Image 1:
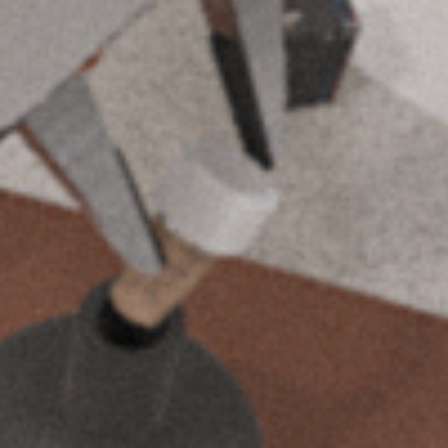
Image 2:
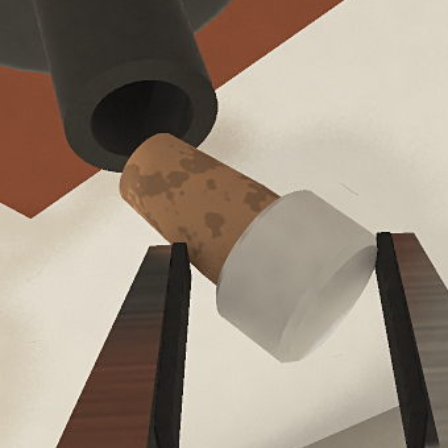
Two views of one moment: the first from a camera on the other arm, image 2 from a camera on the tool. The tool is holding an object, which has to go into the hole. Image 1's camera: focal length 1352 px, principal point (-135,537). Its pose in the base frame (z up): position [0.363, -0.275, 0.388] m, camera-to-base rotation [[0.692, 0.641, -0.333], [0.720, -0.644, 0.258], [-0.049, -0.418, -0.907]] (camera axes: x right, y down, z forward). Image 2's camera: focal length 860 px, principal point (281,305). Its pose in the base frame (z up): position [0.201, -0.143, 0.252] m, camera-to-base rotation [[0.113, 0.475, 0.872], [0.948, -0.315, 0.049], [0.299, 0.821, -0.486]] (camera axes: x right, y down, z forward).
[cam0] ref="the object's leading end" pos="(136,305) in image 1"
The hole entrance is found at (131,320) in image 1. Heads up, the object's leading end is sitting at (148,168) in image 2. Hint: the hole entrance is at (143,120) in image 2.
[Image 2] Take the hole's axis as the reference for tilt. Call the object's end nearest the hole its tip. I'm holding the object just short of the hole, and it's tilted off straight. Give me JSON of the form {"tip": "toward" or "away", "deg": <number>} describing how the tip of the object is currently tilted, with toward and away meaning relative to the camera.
{"tip": "toward", "deg": 5}
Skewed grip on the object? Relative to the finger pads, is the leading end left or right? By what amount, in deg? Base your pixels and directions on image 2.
47° left
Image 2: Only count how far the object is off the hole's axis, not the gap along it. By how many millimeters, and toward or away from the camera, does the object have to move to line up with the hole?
1.0 mm toward the camera.
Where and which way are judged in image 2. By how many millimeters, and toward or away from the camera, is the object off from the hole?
1.0 mm away from the camera.
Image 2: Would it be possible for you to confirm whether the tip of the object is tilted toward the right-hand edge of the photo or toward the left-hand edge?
It is tilted toward the left-hand edge.
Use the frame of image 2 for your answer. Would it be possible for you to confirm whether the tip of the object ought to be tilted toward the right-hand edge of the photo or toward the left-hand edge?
It ought to be tilted toward the right-hand edge.
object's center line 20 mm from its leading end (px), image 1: (198,219)
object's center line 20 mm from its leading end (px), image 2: (266,254)
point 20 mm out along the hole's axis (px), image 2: (179,238)
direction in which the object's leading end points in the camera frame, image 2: [-0.76, -0.57, 0.30]
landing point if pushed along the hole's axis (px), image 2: (136,127)
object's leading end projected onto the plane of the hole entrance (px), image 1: (131,327)
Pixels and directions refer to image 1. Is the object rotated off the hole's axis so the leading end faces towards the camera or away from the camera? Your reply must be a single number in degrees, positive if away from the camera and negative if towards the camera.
-26
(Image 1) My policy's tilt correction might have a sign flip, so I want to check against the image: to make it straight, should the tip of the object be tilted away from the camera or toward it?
The tip should be tilted away from the camera.
